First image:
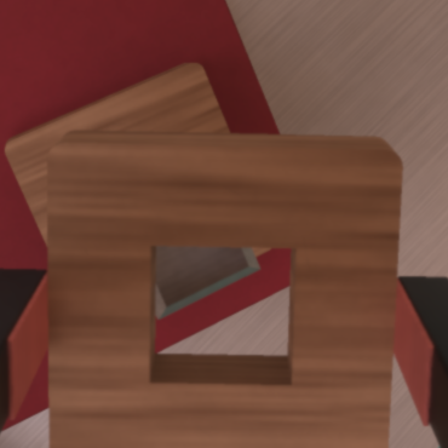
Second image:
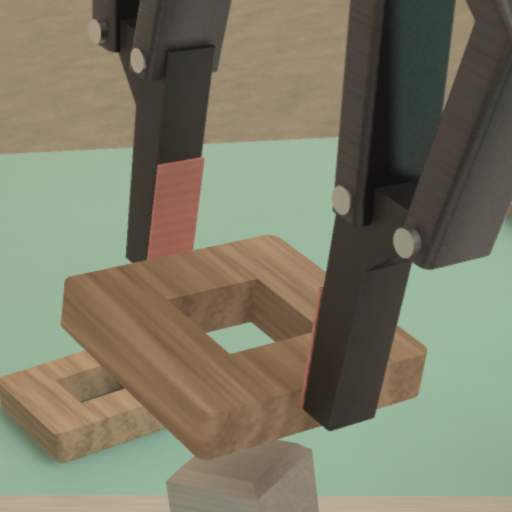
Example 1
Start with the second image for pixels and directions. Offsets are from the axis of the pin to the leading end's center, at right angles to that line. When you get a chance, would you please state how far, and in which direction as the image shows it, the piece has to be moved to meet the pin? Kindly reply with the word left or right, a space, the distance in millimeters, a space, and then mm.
left 2 mm
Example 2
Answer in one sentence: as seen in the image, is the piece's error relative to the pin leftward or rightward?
Its error is rightward.
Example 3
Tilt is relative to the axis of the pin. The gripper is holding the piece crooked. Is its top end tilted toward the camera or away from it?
toward
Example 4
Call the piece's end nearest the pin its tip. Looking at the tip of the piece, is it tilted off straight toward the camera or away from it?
Away
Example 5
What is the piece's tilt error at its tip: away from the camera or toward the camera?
The tip is off by 8° away from the camera.
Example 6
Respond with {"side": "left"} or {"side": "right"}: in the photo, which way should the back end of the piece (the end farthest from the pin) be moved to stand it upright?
{"side": "left"}
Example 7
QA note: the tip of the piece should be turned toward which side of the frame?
Right
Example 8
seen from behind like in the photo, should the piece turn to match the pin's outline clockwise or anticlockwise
anticlockwise
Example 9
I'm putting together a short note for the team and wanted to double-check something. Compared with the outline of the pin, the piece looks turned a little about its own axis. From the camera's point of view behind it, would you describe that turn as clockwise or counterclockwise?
Clockwise
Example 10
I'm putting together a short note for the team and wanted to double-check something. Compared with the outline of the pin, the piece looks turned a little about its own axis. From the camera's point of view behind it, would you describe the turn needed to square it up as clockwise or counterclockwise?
Counterclockwise
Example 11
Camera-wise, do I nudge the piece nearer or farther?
nearer
